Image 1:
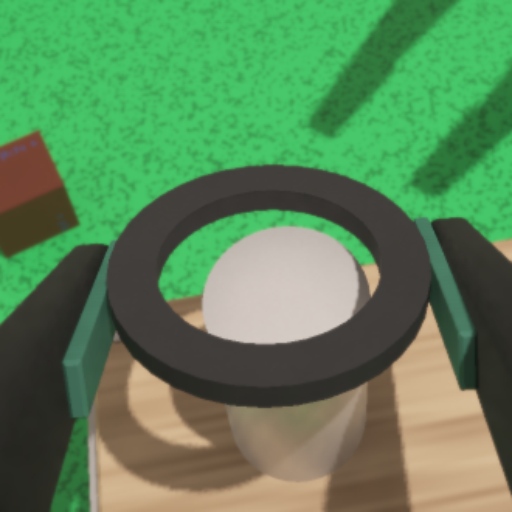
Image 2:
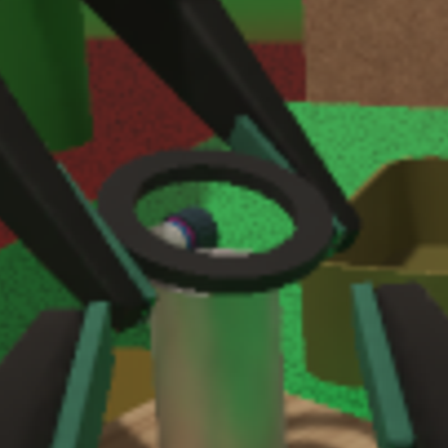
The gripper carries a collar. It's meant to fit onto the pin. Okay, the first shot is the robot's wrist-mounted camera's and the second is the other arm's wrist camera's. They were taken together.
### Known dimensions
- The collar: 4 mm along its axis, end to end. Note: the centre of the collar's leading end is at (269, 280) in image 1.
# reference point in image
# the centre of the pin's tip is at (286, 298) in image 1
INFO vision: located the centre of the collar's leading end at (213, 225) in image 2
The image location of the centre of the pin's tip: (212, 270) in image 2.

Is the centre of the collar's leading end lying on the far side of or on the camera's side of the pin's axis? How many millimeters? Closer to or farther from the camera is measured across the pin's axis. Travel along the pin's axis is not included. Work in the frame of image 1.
Camera's side, 1 mm
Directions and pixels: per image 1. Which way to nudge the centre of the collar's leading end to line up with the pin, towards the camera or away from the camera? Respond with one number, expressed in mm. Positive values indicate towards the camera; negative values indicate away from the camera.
-1
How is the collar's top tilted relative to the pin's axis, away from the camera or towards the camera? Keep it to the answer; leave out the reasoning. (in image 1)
Away
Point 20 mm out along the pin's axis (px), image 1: (279, 227)
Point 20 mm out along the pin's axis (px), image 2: (206, 171)
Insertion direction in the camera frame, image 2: [0.05, 0.98, 0.19]
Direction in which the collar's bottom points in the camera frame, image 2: [-0.12, 0.89, 0.44]
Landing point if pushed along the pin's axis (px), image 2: (216, 266)
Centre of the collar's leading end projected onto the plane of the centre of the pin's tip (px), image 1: (273, 307)
